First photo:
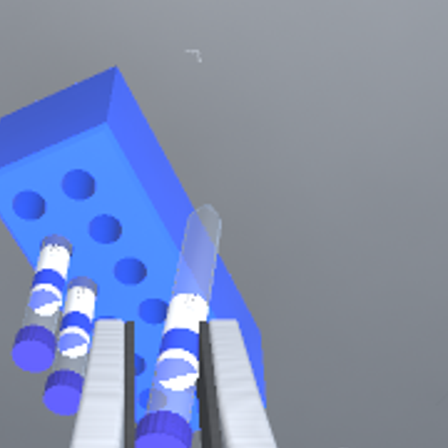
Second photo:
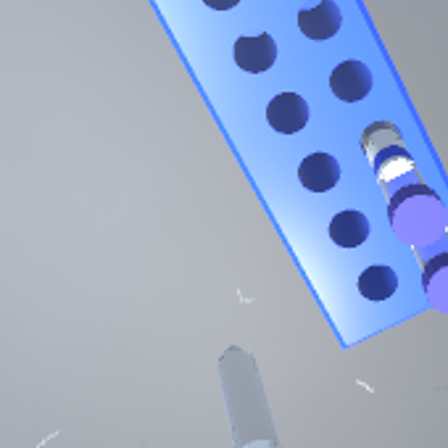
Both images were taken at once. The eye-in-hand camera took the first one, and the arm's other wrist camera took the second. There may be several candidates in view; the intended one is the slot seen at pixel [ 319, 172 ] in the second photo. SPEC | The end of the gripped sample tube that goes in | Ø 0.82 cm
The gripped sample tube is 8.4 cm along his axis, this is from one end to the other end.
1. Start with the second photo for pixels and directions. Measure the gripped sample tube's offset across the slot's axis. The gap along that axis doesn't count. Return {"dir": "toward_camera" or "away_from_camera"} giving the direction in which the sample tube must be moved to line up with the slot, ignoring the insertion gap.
{"dir": "toward_camera"}
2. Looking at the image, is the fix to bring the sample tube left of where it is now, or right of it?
The fix is to bring it right.
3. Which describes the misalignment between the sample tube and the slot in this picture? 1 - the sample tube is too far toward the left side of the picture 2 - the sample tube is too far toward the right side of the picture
1
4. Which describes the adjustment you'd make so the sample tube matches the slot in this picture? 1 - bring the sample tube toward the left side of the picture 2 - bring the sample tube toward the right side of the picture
2
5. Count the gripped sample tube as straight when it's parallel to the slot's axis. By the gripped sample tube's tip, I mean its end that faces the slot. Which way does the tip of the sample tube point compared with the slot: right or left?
Left
